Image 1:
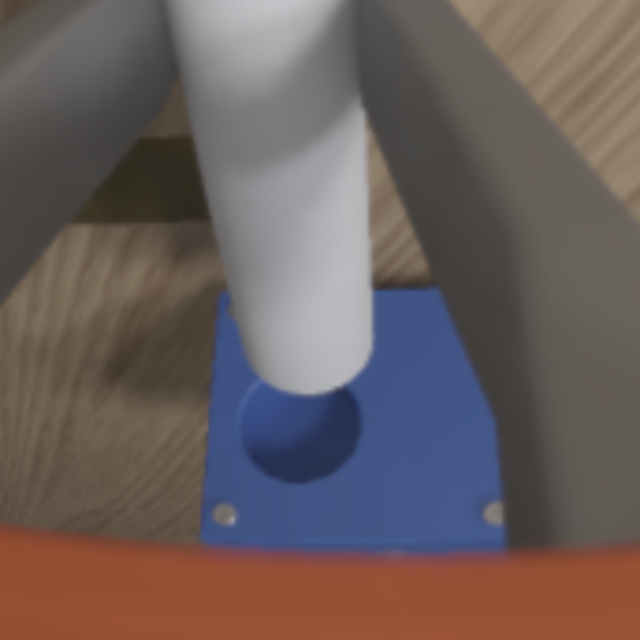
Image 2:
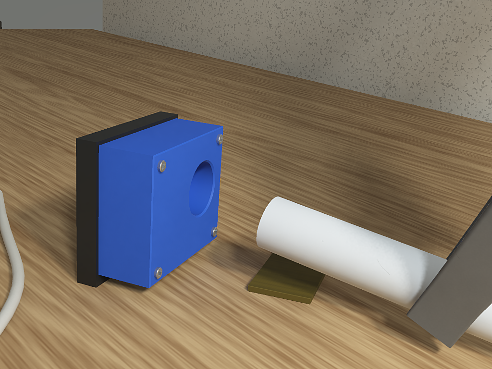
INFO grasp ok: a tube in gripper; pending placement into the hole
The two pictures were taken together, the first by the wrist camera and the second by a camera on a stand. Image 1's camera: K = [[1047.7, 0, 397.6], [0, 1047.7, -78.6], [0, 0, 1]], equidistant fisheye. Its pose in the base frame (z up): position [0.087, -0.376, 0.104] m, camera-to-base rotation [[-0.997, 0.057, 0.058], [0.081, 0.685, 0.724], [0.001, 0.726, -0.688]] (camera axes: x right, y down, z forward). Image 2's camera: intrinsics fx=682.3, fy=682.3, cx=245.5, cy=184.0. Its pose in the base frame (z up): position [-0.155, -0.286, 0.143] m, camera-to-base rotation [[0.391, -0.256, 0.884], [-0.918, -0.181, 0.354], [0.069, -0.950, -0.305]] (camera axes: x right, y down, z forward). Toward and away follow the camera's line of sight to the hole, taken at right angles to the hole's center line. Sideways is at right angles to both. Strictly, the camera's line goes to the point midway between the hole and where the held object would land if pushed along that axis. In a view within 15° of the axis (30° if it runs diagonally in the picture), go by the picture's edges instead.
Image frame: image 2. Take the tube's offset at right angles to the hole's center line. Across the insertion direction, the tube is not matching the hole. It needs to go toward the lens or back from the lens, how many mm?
Back from the lens, 5 mm.
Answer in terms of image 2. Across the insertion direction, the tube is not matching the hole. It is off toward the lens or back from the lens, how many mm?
Toward the lens, 5 mm.
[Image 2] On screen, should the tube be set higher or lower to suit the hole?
higher
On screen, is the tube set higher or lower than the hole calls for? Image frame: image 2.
lower
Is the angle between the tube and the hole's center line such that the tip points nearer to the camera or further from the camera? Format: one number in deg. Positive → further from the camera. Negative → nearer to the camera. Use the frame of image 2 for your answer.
2
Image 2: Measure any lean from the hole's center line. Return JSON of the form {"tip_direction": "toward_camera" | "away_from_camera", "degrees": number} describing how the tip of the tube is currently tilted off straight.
{"tip_direction": "away_from_camera", "degrees": 2}
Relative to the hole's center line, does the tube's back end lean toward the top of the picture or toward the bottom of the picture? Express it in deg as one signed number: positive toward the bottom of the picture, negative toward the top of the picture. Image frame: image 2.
9
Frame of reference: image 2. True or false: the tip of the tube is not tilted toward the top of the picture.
False
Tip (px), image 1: (307, 336)
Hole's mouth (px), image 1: (298, 423)
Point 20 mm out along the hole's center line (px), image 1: (282, 396)
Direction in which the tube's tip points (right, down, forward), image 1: [0.00, 0.78, 0.63]
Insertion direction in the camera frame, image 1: [0.08, 0.69, 0.72]
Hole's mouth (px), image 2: (202, 188)
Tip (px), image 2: (269, 222)
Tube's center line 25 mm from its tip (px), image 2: (319, 241)
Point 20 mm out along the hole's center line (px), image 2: (240, 196)
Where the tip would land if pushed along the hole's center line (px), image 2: (194, 205)
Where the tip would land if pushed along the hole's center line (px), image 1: (334, 396)
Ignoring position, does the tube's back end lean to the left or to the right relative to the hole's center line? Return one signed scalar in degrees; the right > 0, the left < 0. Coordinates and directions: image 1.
8
